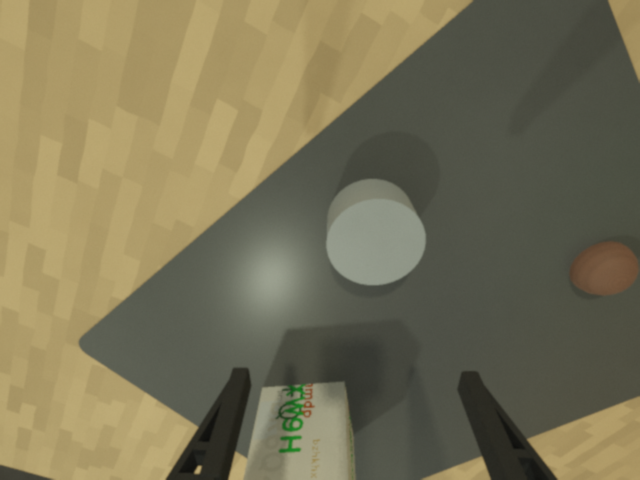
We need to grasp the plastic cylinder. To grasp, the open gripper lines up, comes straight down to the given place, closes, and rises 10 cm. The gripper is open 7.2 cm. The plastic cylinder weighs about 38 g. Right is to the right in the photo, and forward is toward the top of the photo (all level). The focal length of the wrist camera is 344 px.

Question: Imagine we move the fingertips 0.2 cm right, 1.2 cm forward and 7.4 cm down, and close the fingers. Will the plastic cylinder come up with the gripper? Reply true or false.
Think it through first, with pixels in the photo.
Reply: Open fingertips: [282, 243] and [421, 244]
Their height above the table: 0.8 cm
Way in: clear.
The fingers overlap it by 1.8 cm from their tips.
Width at the pads: 4.2 cm
Once gripped, the pads press on it about 15° from head-on.
Weight: about 38 g
Center of mass: [372, 231], 1.0 cm horizontally from the middle of where it's gripped
The pads can hold that.
Answer: true

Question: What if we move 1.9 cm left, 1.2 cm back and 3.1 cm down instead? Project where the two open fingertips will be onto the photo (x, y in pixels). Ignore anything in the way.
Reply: [226, 336] and [388, 338]
